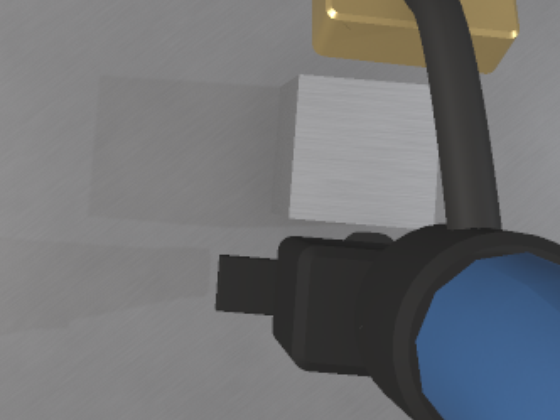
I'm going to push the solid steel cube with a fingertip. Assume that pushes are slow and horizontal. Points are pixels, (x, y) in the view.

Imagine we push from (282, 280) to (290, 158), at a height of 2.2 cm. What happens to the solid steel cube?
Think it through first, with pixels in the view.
In the view, it goes mostly up.
The center of mass is at (351, 153).
The push's line passes left of the center of mass.
Pushing up, left of the center of mass, turns it clockwise.
Answer: It slides, and turns clockwise by about 35° (seen from above).
